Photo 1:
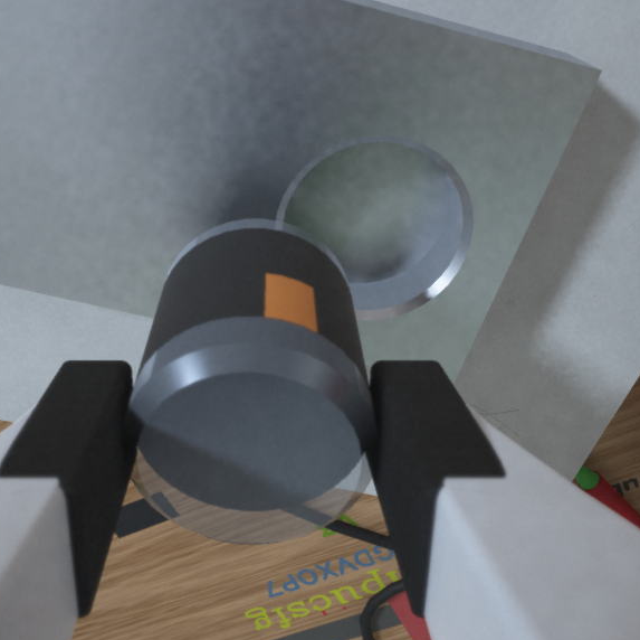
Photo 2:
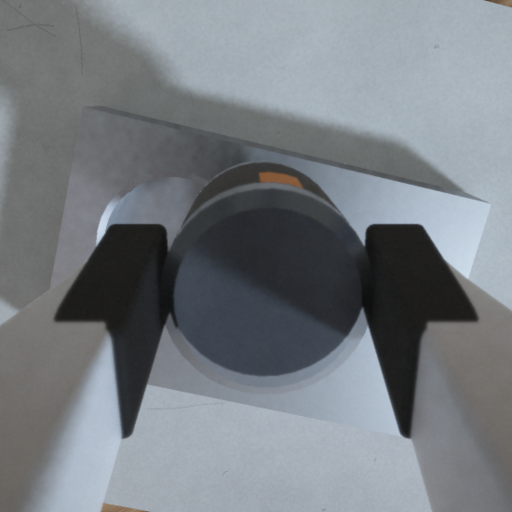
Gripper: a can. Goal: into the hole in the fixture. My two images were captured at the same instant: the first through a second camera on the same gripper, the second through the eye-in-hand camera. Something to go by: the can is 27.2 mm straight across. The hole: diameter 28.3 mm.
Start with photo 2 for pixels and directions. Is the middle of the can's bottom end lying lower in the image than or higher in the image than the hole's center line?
Higher
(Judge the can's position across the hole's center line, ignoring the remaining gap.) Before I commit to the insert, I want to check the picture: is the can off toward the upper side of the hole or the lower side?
It's off toward the upper side in the picture.
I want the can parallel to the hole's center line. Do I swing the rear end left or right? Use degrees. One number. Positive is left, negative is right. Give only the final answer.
0
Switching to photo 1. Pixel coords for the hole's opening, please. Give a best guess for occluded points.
(372, 234)
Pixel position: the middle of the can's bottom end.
(256, 300)
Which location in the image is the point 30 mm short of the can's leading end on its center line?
(250, 429)
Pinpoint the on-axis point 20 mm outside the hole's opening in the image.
(390, 294)
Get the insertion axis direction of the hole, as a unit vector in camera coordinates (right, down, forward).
[0.03, -0.52, 0.85]
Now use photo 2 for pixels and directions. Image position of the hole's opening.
(172, 246)
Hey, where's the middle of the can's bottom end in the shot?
(261, 233)
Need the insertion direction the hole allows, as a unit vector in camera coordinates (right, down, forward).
[-0.03, -0.18, 0.98]
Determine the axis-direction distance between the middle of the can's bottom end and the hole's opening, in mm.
12 mm
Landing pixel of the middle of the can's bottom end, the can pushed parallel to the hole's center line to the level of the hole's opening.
(260, 219)
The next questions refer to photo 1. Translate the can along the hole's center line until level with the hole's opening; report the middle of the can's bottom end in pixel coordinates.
(258, 265)
